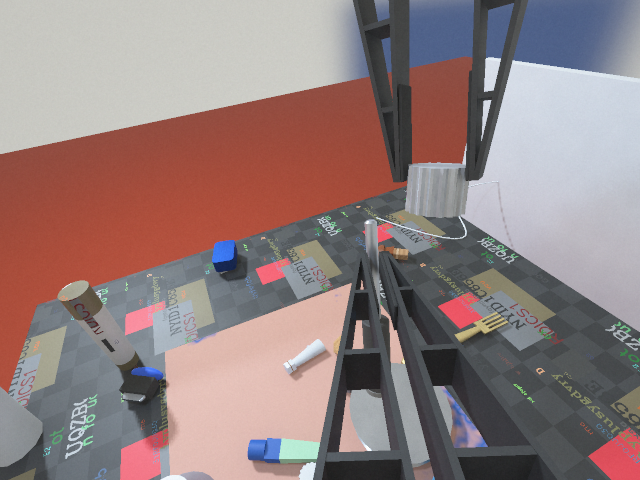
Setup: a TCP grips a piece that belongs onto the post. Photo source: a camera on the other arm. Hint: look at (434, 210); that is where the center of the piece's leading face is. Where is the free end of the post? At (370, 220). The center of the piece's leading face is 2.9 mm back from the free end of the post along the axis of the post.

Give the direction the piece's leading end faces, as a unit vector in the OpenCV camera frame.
[0.02, 0.95, 0.32]

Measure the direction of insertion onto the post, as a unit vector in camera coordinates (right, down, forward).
[0.09, 0.95, 0.28]

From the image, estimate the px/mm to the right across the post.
2.3

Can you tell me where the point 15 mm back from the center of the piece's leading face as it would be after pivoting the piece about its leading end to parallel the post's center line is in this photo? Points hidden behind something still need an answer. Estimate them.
(434, 174)

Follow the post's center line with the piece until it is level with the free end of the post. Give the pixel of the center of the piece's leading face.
(434, 217)

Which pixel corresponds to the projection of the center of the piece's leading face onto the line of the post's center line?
(370, 213)

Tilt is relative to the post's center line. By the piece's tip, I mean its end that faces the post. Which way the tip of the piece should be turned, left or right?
It should be turned to the right.

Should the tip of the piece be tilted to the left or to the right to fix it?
The tip should be tilted to the right.
